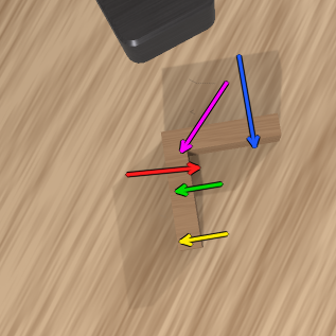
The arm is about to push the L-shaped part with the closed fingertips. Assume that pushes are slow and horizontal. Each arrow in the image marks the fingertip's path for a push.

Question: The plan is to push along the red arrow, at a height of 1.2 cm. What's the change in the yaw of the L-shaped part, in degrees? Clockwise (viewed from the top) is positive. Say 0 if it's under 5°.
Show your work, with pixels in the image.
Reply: The push goes from (127, 174) to (197, 167).
In the image, it goes mostly right.
The center of mass is at (204, 165).
The push's line passes through the center of mass.
Pushing right, through the center of mass, slides it with almost no turn.
Answer: 0
